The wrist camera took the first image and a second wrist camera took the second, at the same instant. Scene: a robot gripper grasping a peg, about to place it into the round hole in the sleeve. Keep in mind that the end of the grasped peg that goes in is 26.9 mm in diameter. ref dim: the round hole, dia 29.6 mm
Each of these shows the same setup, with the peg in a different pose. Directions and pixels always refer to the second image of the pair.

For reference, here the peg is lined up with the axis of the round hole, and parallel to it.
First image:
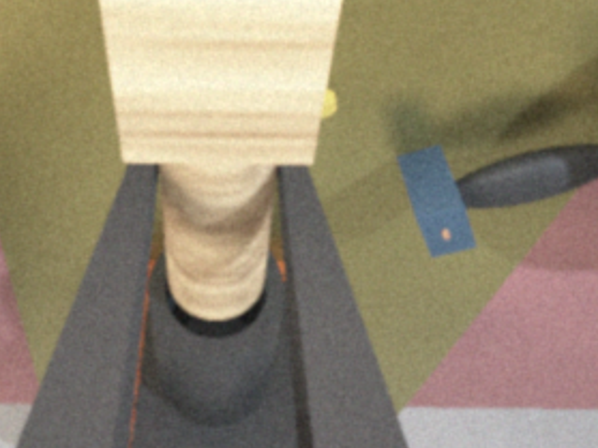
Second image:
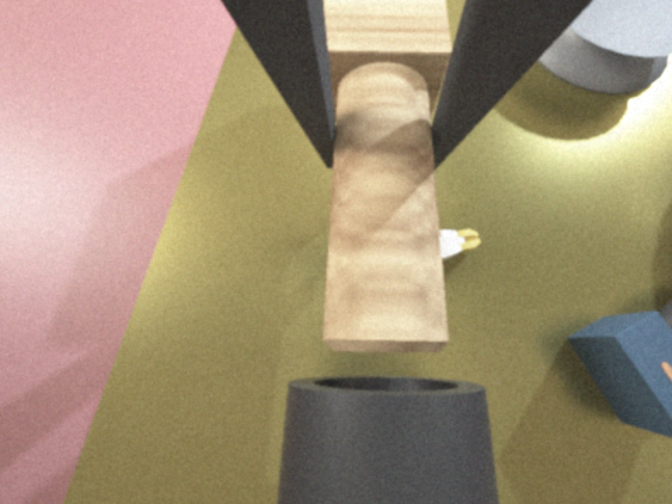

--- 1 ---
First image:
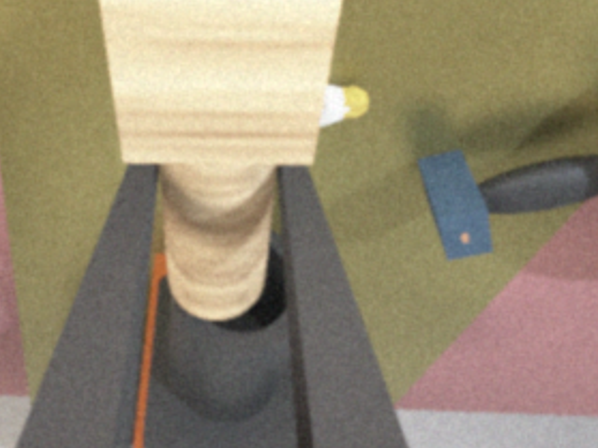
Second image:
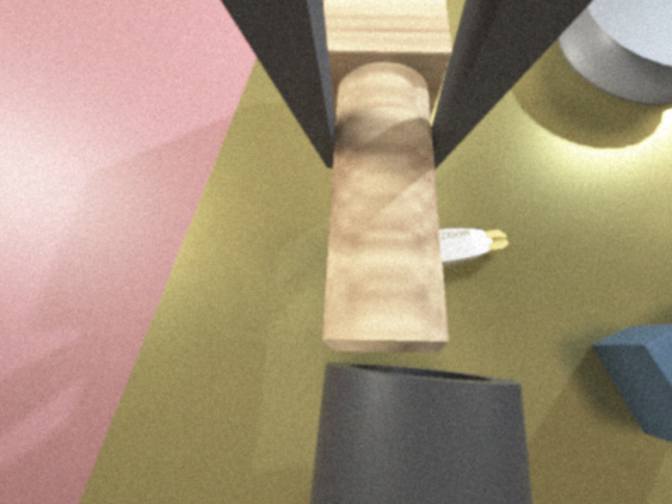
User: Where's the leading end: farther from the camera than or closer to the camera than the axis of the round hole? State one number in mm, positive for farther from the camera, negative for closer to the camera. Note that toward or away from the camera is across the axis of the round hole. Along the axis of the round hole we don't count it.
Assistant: -1.2
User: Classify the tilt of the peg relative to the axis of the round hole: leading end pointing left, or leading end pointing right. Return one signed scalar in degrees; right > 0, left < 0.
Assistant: 4
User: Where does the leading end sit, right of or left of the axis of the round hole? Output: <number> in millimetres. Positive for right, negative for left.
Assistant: -7.2
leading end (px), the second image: (385, 351)
